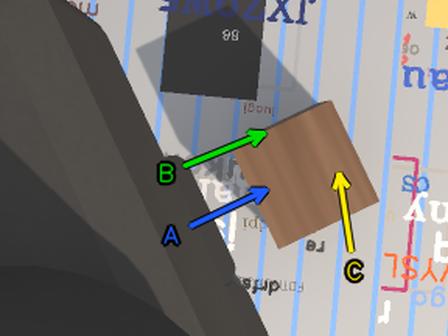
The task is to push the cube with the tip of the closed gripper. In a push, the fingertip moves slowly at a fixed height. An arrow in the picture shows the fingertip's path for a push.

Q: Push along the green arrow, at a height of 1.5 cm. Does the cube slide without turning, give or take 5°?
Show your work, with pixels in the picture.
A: The push goes from (185, 165) to (263, 133).
In the picture, it goes mostly right.
The center of mass is at (299, 170).
The push's line passes above the center of mass.
Pushing right, above the center of mass, turns it clockwise.
Answer: No
